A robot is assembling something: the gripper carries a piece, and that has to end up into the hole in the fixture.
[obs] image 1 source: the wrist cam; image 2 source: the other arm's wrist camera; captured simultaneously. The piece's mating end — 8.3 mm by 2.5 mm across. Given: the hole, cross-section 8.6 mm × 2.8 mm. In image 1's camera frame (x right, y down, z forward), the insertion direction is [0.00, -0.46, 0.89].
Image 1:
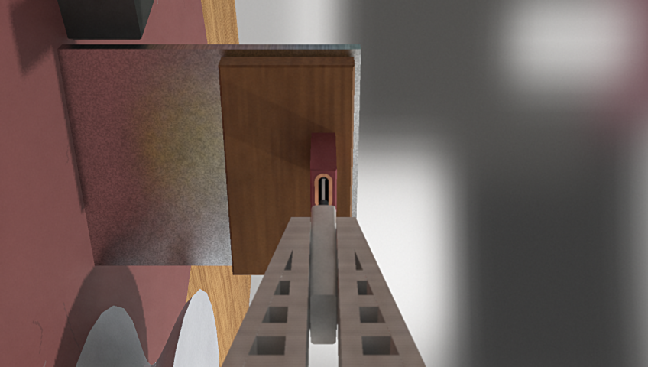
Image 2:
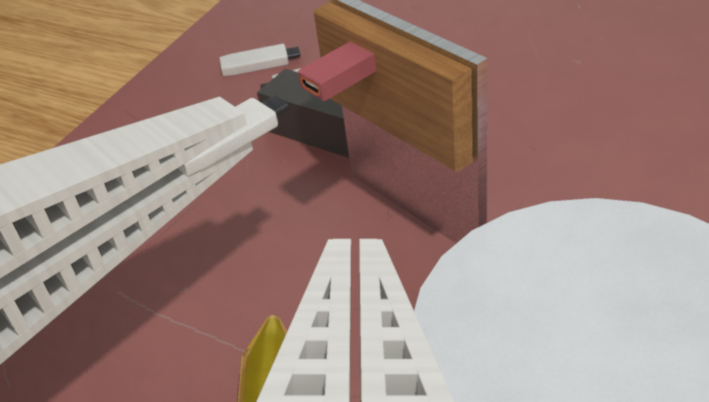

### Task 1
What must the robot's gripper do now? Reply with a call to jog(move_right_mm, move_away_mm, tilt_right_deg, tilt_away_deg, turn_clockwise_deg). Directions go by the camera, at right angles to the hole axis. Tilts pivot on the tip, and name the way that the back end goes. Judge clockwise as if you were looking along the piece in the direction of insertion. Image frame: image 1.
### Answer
jog(0.0, 0.1, 0, 0, 0)
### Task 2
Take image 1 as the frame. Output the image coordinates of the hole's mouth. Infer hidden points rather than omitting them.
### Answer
[323, 191]
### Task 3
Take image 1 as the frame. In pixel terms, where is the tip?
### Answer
[323, 213]
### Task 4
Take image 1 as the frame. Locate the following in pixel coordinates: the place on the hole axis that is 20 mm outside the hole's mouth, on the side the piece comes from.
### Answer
[323, 231]
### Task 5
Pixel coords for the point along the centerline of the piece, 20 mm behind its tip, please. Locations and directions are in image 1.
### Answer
[323, 259]
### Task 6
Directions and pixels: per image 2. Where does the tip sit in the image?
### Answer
[282, 101]
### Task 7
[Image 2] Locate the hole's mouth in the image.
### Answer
[310, 86]
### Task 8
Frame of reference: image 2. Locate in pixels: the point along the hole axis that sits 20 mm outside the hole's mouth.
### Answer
[262, 113]
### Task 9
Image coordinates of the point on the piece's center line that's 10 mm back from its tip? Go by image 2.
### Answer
[257, 115]
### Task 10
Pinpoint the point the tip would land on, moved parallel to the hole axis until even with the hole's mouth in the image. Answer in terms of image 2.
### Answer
[310, 85]
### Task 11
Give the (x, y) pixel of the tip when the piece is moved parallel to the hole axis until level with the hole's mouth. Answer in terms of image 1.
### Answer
[323, 191]
